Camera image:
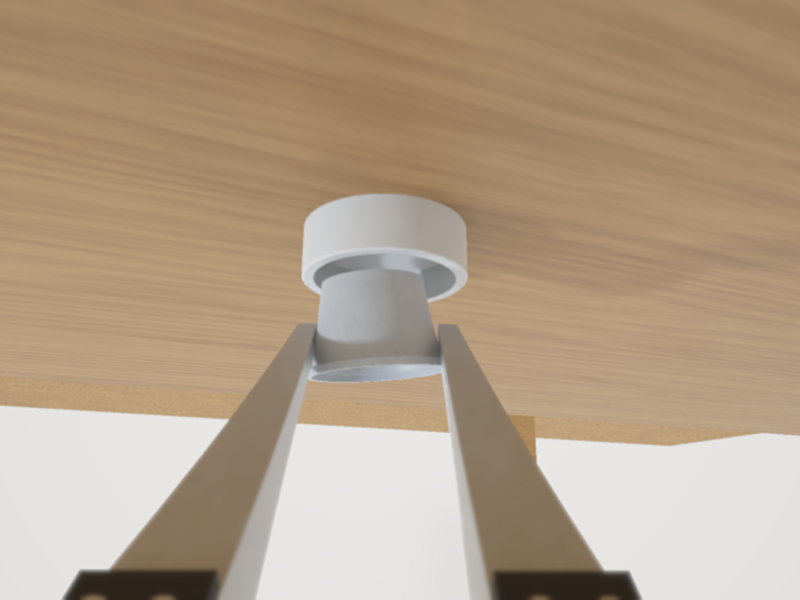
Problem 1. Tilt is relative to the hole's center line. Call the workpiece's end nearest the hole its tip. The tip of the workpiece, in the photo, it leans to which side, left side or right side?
left
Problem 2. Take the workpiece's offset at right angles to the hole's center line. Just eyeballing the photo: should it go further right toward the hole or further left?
It should go further right.
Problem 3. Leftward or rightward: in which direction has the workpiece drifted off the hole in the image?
Leftward
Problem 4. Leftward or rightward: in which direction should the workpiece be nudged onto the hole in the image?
Rightward
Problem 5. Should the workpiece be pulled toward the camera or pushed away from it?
pushed
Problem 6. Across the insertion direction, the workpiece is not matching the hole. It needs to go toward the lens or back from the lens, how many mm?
Back from the lens, 4.9 mm.
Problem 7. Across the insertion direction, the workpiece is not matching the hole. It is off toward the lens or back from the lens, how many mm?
Toward the lens, 4.9 mm.
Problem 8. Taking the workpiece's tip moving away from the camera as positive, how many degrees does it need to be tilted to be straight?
6°
